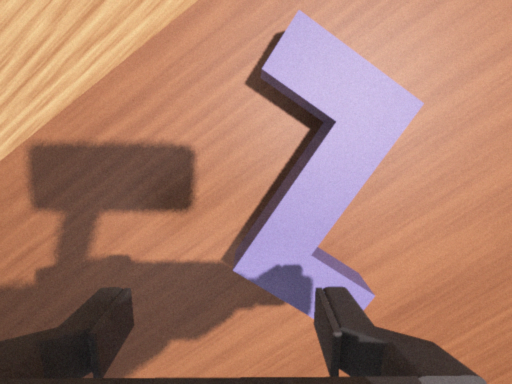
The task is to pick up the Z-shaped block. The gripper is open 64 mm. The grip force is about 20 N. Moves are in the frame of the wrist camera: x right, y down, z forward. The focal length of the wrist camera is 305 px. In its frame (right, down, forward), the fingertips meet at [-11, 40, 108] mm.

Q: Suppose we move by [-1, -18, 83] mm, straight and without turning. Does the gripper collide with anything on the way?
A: Yes

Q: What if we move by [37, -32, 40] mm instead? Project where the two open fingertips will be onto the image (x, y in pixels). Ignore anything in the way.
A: [242, 208] and [374, 208]

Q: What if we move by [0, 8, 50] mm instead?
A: [172, 284] and [295, 284]
